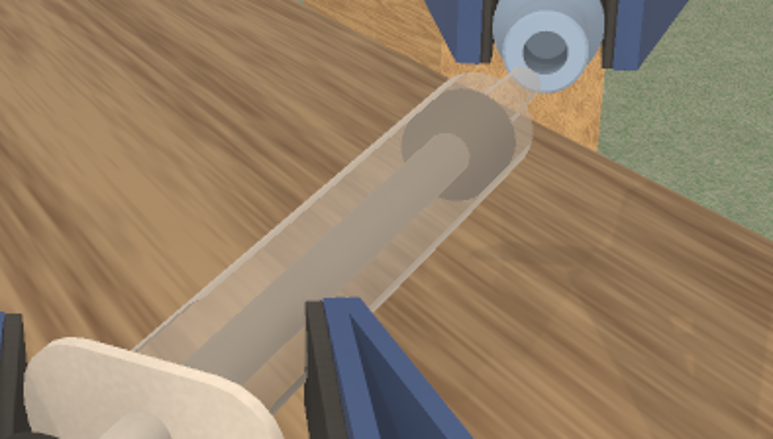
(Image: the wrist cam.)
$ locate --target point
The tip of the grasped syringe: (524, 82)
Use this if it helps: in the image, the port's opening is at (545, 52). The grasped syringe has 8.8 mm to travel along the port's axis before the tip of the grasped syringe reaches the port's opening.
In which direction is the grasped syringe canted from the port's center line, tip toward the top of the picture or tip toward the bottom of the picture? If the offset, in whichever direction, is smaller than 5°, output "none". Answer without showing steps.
Up
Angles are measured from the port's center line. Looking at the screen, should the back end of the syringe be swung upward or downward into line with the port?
upward
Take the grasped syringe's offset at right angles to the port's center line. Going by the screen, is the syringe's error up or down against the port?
The error is down on the screen.
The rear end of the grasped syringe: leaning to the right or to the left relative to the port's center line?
Left
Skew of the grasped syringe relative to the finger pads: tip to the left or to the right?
Right
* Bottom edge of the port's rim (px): (543, 74)
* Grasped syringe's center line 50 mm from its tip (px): (354, 241)
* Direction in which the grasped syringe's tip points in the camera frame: [0.53, -0.41, 0.74]
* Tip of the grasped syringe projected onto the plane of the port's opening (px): (526, 70)
